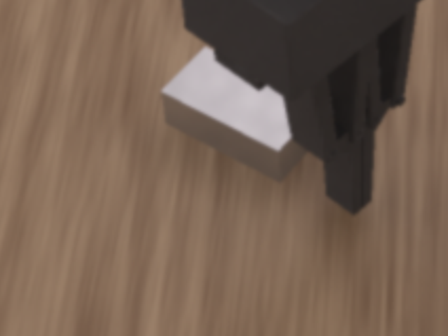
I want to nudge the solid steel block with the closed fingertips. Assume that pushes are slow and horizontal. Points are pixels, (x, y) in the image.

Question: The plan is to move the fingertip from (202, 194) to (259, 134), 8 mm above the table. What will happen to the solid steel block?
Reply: It slides, and turns counterclockwise by about 20° (seen from above).
